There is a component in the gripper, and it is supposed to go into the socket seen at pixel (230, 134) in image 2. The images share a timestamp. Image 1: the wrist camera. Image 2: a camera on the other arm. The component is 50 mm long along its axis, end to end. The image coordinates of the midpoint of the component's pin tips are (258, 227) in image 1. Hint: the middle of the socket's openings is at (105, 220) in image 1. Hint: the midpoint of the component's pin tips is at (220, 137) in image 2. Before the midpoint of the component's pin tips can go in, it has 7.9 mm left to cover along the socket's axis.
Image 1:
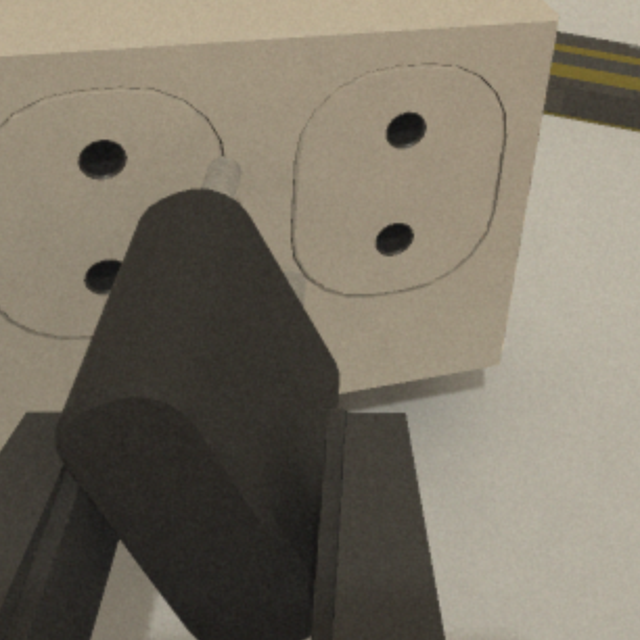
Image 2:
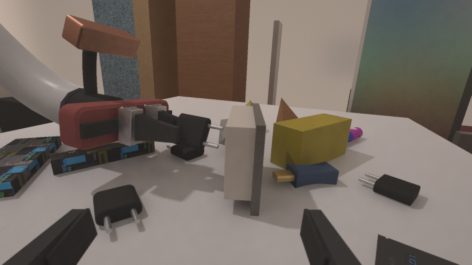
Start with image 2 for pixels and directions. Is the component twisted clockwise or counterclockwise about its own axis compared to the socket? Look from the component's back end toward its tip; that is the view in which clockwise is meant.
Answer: counterclockwise
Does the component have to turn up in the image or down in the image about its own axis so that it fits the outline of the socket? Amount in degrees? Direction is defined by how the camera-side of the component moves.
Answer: down, 29°
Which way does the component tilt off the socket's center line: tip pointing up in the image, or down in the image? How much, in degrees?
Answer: down, 9°
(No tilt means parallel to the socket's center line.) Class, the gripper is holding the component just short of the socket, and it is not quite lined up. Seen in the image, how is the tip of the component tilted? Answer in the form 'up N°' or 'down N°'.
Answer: down 9°
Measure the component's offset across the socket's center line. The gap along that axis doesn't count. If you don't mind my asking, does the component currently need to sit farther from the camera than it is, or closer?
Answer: farther
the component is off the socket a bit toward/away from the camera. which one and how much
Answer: toward, 19 mm
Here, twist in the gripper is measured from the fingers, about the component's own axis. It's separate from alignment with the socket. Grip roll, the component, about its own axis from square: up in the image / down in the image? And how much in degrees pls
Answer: up, 25°
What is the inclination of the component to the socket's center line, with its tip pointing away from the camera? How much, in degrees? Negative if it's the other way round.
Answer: -17
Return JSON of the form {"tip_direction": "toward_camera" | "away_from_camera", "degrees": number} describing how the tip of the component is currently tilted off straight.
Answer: {"tip_direction": "toward_camera", "degrees": 17}
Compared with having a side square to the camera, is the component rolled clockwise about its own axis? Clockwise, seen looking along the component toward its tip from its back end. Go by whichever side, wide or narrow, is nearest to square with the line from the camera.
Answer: no
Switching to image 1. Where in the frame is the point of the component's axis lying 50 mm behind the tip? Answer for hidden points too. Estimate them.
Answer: (195, 534)
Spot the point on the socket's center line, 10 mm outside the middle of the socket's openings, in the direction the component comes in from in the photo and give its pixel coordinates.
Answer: (112, 266)
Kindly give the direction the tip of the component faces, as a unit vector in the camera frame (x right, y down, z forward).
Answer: [-0.01, -0.39, 0.92]
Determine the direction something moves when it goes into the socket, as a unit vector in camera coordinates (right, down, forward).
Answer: [-0.32, -0.44, 0.84]
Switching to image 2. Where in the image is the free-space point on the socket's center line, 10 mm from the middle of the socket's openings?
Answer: (220, 133)
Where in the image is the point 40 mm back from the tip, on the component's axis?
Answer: (186, 130)
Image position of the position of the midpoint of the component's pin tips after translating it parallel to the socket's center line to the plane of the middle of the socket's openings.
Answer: (228, 138)
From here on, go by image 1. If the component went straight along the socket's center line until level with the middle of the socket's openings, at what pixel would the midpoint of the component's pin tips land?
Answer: (246, 193)
